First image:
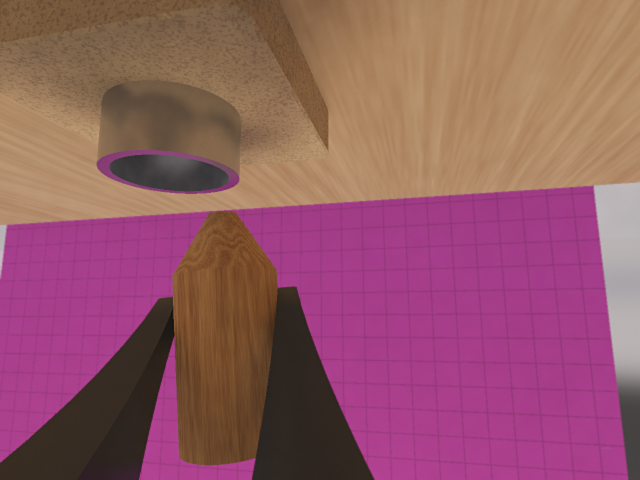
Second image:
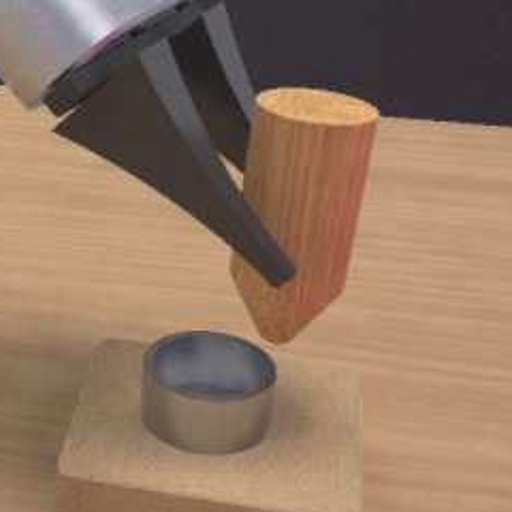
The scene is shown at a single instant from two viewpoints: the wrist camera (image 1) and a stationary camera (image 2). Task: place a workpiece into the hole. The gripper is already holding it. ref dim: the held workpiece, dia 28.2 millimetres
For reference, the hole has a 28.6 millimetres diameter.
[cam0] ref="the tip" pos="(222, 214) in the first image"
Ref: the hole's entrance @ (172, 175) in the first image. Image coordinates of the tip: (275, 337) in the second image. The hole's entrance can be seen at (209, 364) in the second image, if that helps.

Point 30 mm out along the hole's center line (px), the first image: (165, 294)
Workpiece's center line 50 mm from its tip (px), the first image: (232, 396)
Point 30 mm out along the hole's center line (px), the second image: (219, 262)
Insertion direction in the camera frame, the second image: [0.01, 0.89, 0.45]
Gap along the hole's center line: 6.9 mm
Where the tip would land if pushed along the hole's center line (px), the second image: (272, 359)
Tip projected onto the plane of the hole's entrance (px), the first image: (223, 190)

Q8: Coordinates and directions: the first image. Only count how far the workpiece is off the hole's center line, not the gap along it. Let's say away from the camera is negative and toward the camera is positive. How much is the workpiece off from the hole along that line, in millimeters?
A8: -10.2 mm

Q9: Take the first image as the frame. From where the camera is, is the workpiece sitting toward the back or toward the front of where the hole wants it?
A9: back

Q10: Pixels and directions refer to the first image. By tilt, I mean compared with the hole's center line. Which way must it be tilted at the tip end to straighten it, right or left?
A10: right

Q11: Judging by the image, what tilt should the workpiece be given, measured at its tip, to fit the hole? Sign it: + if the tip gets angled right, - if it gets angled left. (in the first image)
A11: 5°

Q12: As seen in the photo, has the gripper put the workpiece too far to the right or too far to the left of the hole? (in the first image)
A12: It has put it too far to the right.

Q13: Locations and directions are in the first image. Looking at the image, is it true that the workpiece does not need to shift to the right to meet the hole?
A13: Yes
